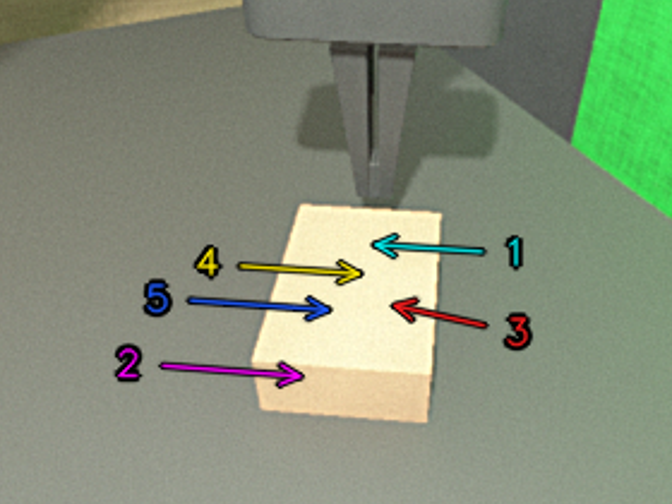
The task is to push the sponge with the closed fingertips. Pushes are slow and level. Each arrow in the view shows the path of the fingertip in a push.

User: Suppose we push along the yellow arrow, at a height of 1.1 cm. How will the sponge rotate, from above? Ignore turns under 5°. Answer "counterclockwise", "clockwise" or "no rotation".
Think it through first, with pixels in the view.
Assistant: The push goes from (240, 266) to (358, 273).
In the view, it goes mostly right.
The center of mass is at (357, 303). Projected to the push's height, it's at (357, 309).
The push's line passes above the center of mass.
Pushing right, above the center of mass, turns it clockwise.
Answer: clockwise
